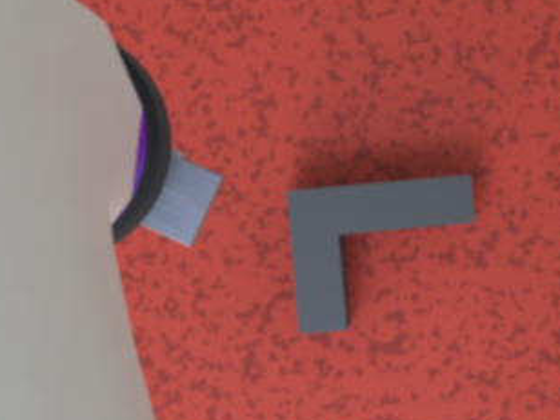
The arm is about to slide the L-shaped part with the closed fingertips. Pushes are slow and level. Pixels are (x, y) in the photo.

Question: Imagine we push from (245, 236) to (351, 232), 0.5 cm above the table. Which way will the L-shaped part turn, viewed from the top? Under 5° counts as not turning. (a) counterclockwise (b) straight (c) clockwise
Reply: b
